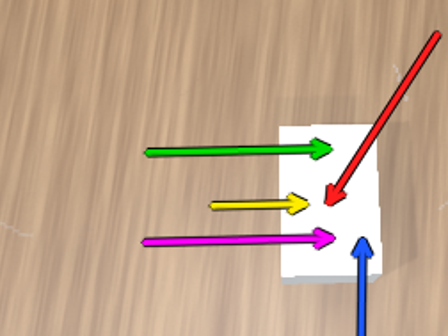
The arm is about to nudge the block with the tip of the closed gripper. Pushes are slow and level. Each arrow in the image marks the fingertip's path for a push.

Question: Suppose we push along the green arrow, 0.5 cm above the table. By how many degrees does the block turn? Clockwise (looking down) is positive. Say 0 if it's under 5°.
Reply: 44
